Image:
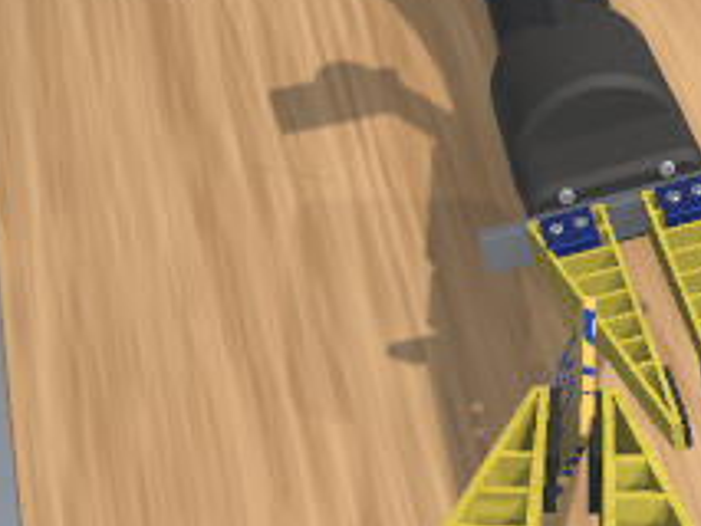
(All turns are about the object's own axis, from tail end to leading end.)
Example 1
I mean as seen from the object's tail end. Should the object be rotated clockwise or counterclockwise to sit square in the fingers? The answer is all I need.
counterclockwise
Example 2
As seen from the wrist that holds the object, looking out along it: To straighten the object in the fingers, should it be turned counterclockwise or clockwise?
counterclockwise
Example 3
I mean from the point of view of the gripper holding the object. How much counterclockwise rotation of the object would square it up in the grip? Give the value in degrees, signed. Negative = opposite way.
15
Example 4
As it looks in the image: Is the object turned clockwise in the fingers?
yes
